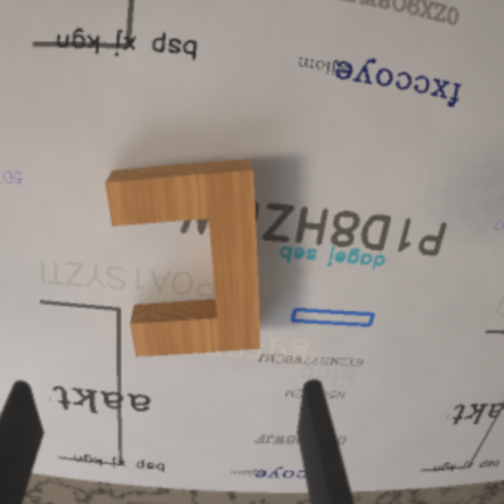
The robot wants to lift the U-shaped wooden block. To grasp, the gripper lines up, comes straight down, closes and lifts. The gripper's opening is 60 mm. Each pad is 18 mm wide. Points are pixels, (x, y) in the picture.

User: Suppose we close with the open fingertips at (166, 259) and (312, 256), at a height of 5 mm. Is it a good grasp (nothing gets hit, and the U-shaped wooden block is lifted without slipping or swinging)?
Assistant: Yes.
